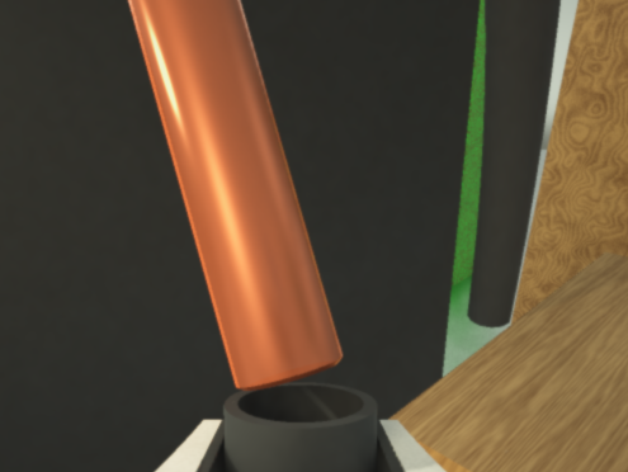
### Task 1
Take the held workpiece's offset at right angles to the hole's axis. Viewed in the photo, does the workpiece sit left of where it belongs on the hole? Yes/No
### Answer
Yes
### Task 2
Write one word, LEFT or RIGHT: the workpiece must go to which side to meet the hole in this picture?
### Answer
RIGHT
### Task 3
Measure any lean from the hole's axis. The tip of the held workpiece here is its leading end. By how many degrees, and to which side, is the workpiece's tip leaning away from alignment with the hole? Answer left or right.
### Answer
15.9 degrees, right
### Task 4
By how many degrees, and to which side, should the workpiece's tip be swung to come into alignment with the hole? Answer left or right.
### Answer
15.9 degrees, left
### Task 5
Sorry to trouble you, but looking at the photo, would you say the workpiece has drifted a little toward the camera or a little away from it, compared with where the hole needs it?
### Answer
away
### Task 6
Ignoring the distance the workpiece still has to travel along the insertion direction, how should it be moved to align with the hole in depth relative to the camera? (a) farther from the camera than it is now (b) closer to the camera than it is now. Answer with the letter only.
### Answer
b
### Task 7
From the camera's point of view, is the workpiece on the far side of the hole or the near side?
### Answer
The far side
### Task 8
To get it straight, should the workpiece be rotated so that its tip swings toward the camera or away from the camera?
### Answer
Away from the camera
